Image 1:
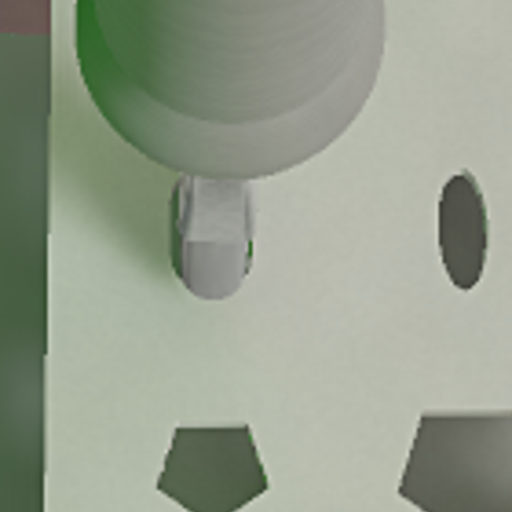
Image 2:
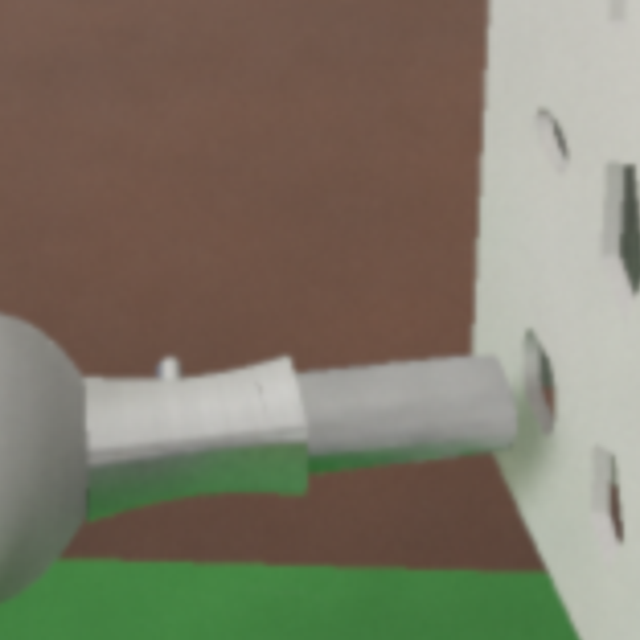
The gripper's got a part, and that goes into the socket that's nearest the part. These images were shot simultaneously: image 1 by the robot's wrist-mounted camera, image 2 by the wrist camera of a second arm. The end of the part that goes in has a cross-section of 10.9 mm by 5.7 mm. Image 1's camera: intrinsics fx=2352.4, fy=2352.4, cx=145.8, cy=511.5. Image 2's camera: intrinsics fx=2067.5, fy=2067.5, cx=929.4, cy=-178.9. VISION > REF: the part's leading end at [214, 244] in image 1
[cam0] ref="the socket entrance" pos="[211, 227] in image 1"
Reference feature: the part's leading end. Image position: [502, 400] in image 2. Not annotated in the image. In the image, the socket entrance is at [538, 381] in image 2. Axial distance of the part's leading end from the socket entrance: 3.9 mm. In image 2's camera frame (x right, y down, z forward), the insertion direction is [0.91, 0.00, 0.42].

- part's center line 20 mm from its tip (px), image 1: [221, 149]
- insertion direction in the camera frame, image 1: [0.00, 0.27, 0.96]
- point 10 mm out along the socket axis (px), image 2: [425, 393]
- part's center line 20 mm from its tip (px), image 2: [263, 427]
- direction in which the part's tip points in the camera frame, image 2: [0.91, 0.00, 0.42]
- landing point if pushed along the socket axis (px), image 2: [547, 395]
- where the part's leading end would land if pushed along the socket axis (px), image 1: [212, 261]
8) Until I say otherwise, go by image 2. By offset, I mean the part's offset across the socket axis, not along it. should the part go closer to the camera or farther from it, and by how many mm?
farther from the camera, 2.9 mm
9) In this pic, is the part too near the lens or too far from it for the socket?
Too near
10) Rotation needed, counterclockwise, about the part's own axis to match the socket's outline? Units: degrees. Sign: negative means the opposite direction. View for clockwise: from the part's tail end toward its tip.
2.8
